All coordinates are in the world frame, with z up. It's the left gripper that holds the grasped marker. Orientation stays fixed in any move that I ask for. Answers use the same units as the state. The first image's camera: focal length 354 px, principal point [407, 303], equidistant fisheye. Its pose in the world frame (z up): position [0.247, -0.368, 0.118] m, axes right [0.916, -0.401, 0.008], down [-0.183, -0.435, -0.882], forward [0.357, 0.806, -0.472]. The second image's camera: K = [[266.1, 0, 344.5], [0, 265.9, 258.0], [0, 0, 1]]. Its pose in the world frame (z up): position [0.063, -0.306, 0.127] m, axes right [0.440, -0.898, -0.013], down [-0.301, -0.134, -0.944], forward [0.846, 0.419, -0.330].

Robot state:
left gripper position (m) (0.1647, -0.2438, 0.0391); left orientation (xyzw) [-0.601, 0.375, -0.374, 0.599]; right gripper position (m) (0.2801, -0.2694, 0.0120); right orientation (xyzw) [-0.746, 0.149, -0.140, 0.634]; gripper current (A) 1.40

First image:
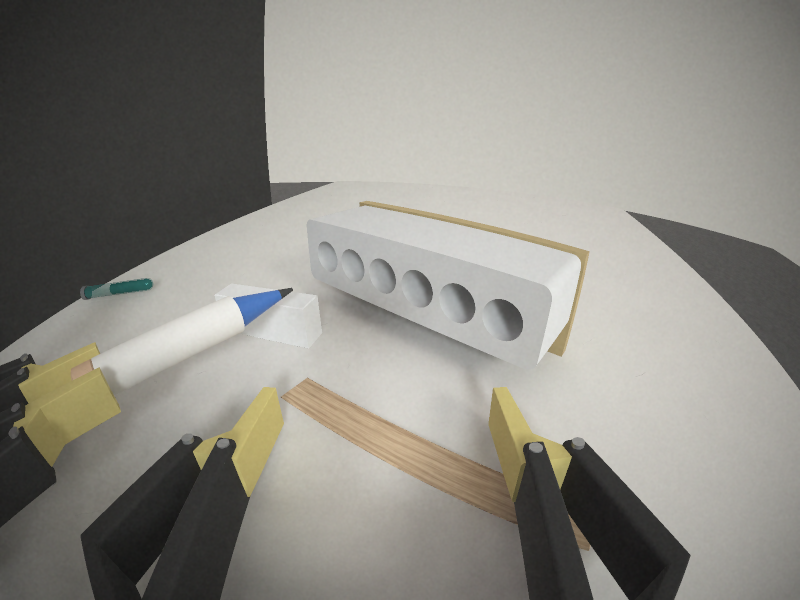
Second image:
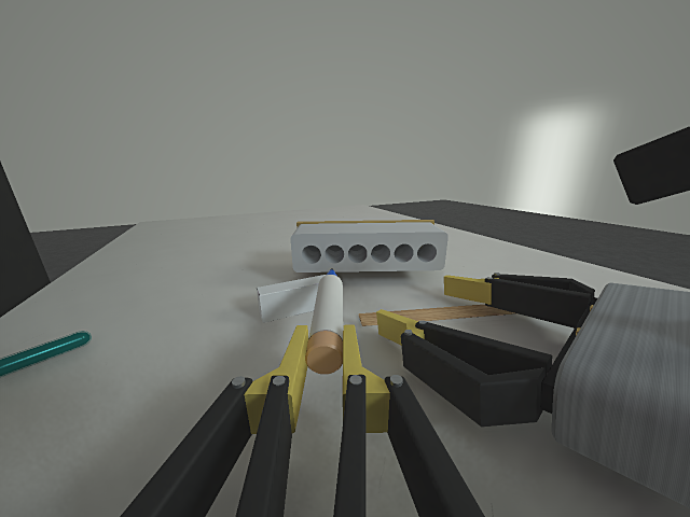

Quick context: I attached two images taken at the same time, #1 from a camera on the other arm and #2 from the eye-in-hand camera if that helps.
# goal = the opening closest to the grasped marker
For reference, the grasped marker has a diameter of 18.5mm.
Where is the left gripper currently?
(0.1647, -0.2438, 0.0391)

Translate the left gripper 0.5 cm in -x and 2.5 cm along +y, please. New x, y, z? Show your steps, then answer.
Now at (0.1647, -0.2438, 0.0391)
Move by (-0.0050, 0.0250, 0.0000)
x: 0.1647 - 0.0050 = 0.1597
y: -0.2438 + 0.0250 = -0.2188
z: 0.0391 + 0.0000 = 0.0391
So: (0.1597, -0.2188, 0.0391)

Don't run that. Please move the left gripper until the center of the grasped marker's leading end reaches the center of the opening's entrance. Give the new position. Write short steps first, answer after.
Now at (0.1647, -0.2438, 0.0391)
Move by (0.0385, 0.0181, 0.0000)
x: 0.1647 + 0.0385 = 0.2032
y: -0.2438 + 0.0181 = -0.2257
z: 0.0391 + 0.0000 = 0.0391
So: (0.2032, -0.2257, 0.0391)
